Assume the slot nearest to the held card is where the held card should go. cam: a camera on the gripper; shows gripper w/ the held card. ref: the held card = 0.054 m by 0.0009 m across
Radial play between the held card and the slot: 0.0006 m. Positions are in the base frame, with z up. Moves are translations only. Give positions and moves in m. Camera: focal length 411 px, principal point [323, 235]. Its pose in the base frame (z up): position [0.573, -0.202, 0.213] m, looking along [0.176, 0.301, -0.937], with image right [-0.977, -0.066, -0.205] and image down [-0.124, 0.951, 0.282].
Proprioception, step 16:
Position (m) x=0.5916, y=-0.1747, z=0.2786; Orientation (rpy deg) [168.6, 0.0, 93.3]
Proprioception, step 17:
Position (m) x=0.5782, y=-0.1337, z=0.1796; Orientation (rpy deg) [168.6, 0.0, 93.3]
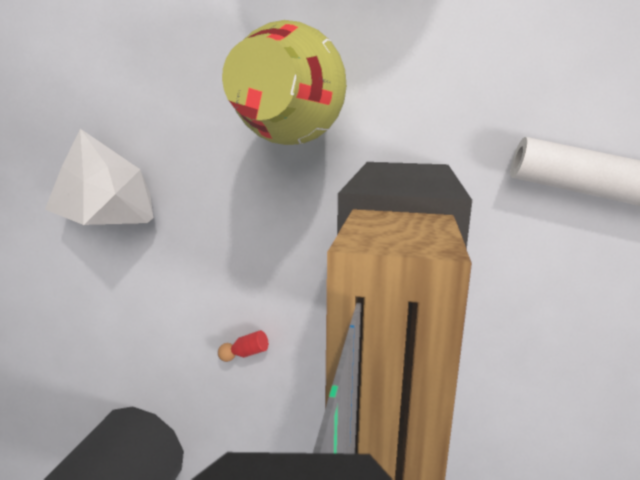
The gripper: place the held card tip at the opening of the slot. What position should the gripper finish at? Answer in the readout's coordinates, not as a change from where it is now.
x=0.5782, y=-0.1337, z=0.1778

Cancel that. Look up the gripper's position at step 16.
x=0.5916, y=-0.1747, z=0.2786

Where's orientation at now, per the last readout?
[168.6, 0.0, 93.3]

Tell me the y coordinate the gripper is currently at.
-0.1337 m

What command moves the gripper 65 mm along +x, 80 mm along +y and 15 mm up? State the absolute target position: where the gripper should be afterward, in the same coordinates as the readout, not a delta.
x=0.6432, y=-0.0537, z=0.1946
